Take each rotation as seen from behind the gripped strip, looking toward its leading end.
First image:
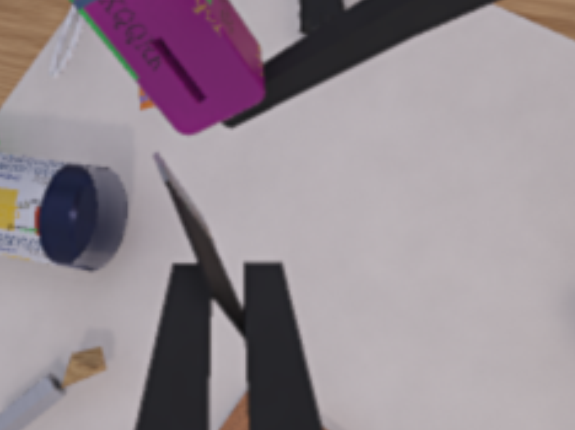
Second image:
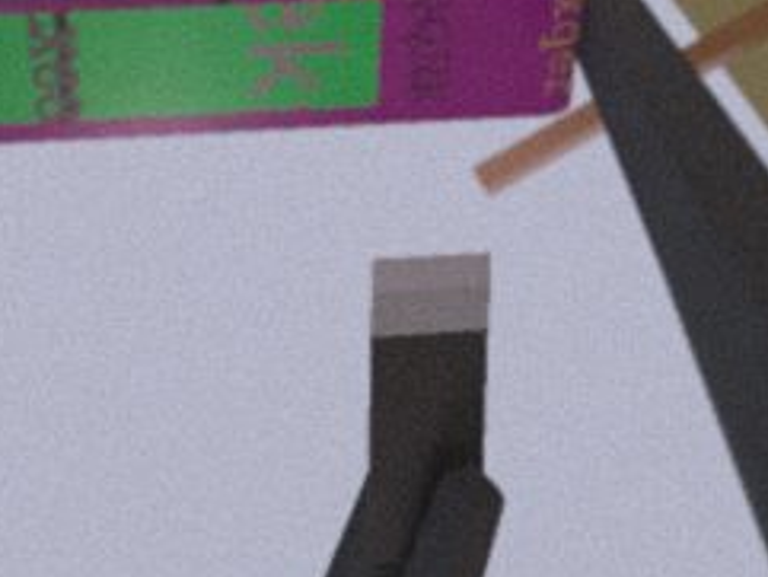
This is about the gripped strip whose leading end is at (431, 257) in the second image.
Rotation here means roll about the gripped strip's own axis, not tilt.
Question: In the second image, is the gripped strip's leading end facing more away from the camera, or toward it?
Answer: toward
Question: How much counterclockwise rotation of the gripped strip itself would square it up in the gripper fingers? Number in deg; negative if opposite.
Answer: -29
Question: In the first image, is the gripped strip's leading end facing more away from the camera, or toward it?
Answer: away
